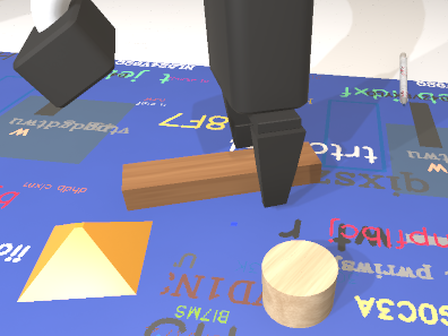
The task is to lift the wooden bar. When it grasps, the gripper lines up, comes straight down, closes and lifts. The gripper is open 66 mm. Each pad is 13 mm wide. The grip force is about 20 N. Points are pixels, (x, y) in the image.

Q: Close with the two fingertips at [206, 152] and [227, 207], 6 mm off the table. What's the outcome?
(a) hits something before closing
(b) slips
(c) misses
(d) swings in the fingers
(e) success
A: e
